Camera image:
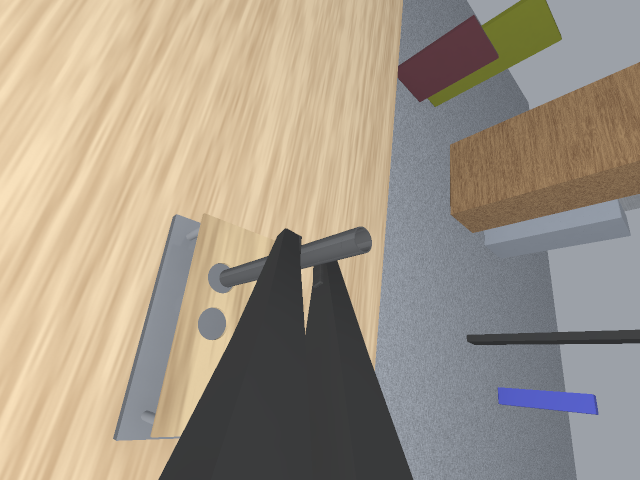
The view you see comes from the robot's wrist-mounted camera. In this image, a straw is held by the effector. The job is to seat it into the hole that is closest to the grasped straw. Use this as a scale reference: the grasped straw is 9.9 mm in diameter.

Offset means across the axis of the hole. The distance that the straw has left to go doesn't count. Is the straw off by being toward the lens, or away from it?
Toward the lens, 1.3 mm.
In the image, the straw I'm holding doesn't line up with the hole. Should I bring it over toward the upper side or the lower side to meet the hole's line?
upper
